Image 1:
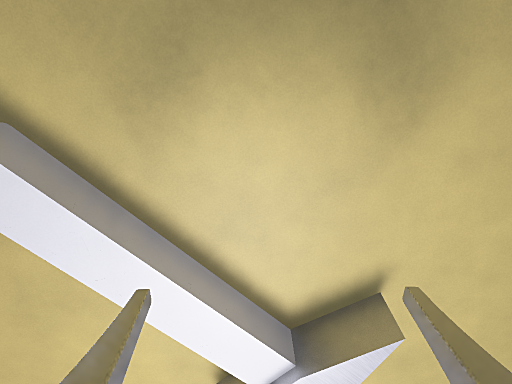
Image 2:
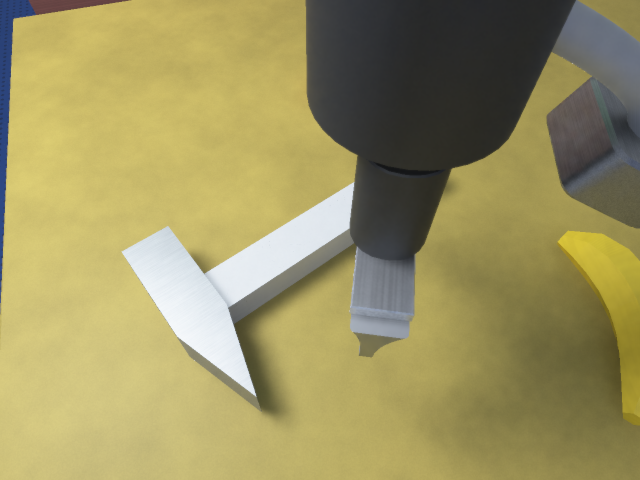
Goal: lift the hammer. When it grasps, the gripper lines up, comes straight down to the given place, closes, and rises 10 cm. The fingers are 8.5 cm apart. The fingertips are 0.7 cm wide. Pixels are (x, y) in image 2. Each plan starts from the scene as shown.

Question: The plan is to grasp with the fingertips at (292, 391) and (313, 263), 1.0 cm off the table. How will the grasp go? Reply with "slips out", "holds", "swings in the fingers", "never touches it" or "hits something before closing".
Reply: hits something before closing

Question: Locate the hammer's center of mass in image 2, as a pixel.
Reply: (204, 298)

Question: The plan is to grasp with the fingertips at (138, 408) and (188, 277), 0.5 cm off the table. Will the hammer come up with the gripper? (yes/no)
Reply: no
